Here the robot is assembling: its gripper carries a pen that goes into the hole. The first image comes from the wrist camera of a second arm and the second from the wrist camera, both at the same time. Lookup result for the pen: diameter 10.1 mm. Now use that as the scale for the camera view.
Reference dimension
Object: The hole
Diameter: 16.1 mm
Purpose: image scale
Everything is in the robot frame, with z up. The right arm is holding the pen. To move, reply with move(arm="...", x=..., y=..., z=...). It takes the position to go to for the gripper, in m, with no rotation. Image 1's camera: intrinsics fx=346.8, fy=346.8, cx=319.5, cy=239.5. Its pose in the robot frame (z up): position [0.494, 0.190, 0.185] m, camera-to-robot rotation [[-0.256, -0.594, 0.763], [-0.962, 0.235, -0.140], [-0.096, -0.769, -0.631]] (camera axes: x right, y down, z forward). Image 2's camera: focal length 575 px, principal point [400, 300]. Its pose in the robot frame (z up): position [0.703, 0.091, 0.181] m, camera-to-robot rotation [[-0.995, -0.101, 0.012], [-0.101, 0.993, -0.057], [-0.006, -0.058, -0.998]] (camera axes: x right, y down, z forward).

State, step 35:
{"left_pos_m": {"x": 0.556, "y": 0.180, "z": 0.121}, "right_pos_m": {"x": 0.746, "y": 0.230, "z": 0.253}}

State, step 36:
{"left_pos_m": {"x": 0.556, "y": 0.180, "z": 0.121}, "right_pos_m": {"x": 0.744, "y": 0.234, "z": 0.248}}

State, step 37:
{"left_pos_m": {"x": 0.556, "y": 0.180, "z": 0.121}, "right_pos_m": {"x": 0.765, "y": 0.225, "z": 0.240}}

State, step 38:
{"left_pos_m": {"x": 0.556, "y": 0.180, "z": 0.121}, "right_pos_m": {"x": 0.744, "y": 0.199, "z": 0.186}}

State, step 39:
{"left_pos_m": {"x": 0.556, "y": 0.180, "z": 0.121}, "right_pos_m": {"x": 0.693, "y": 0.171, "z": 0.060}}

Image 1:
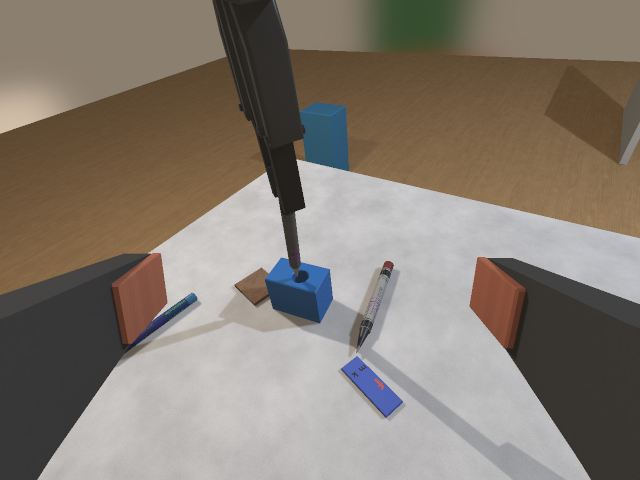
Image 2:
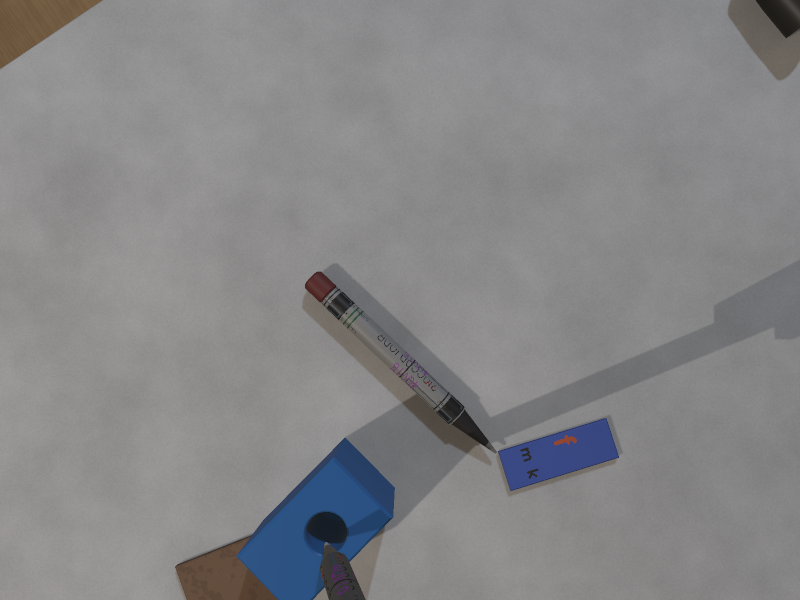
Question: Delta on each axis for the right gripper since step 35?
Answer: {"x": -0.053, "y": -0.059, "z": -0.193}
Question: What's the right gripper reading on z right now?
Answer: 0.060
